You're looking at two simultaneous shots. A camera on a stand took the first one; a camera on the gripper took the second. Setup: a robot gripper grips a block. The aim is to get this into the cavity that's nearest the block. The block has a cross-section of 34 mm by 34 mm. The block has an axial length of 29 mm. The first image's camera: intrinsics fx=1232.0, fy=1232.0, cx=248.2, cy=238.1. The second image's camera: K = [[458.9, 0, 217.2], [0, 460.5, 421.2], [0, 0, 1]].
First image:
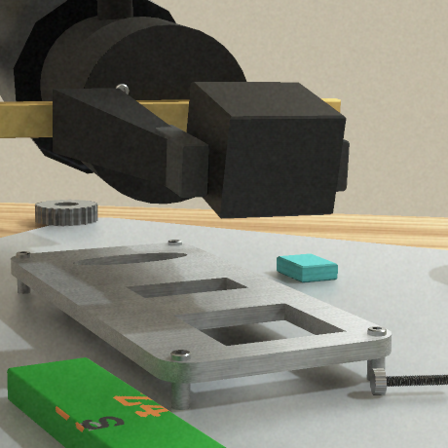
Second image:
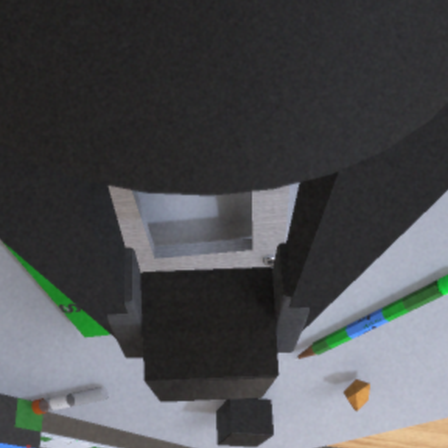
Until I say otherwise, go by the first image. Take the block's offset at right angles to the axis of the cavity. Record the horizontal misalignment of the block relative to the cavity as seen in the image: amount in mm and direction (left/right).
0.8 mm left

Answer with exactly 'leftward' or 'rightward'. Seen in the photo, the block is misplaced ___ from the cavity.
leftward

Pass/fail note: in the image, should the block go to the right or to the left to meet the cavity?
To the right

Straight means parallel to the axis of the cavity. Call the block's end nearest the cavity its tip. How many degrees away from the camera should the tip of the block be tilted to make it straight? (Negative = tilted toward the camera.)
-12°

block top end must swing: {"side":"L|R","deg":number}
{"side":"L","deg":6}

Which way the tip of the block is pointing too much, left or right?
It points too much to the left.

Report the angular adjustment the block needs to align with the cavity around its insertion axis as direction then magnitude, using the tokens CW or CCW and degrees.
CCW 5

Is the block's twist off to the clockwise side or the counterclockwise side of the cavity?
clockwise

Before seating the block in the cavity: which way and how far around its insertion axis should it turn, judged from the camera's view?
counterclockwise 5°

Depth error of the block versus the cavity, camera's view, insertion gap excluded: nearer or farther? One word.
farther

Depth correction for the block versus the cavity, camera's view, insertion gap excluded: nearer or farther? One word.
nearer
